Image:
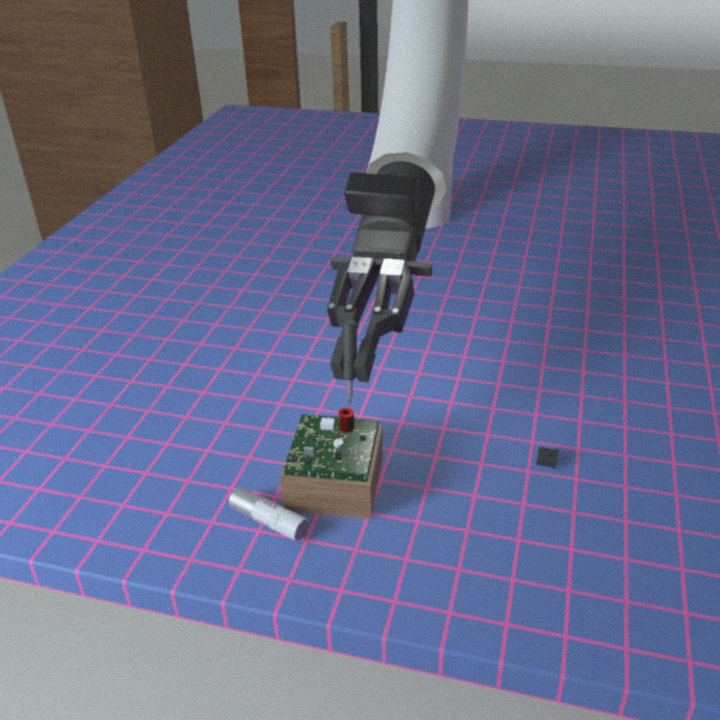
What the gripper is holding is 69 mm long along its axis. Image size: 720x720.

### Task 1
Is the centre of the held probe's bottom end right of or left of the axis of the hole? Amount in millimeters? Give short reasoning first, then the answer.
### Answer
Tip at (349, 405), hole at (346, 412)
Gap along the axis ≈ 4.8 mm
Pushed straight in, it lands at (349, 410)
Its miss has a component of 3.7 px right
Scale that way ≈ 1.25 px/mm
Offset = 3.7 / 1.25 = 3.0 mm
Answer: 3.0 mm right

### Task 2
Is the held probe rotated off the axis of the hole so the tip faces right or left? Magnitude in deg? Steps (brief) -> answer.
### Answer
Tip at (349, 405)
50 mm back along its center line: (350, 345)
If it were straight, that would be at (347, 353)
The difference has a component of 3.3 px right
At about 1.3 px/mm, that's 3.3 / 1.3 = 2.5 mm
Its top leans asin(2.5 / 50) = 3° that way, so its tip points left
Answer: 3° left

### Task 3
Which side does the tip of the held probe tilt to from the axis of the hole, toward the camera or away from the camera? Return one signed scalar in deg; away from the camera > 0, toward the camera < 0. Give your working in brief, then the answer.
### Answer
Tip at (349, 405)
50 mm back along its center line: (350, 345)
If it were straight, that would be at (347, 353)
The difference has a component of 10.7 px away from the camera
At about 0.72 px/mm, that's 10.7 / 0.72 = 14.9 mm
Its top leans asin(14.9 / 50) = 17° that way, so its tip points toward the camera
Answer: -17
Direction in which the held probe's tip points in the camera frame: [-0.02, 0.95, 0.30]
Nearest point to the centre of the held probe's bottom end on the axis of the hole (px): (345, 407)
